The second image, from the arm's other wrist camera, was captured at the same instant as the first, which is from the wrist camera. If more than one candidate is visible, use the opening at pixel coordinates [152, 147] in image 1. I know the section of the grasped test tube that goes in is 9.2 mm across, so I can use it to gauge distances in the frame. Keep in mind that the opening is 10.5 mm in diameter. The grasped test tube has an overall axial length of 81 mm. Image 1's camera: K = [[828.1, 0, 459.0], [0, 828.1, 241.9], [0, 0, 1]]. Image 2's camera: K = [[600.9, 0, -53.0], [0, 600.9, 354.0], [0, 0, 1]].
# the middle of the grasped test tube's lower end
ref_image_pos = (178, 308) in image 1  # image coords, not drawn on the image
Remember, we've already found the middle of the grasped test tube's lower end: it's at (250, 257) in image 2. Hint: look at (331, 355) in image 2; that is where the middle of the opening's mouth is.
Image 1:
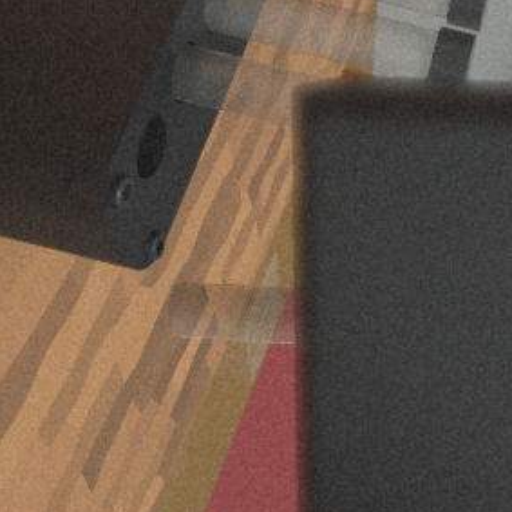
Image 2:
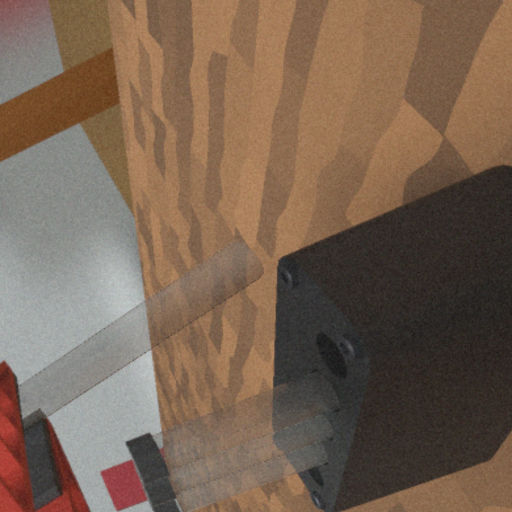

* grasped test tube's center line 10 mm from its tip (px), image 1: (236, 312)
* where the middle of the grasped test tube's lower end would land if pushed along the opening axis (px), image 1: (132, 297)
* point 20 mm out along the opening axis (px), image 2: (236, 392)
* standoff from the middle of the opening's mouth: 8 mm
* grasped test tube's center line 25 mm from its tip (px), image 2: (143, 327)
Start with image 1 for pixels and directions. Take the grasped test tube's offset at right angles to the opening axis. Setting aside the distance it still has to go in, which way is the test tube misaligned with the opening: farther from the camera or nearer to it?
Farther
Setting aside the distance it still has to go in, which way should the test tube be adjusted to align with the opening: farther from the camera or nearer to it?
Nearer
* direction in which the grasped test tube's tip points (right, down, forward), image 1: [-1.00, -0.05, 0.07]
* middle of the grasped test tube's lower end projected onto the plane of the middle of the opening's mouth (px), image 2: (289, 240)
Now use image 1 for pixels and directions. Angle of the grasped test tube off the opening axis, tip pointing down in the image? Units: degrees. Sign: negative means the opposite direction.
+11
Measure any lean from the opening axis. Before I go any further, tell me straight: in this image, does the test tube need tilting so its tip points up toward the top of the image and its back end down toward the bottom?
Yes
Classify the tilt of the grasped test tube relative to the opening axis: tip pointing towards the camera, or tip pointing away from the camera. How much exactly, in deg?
4° away
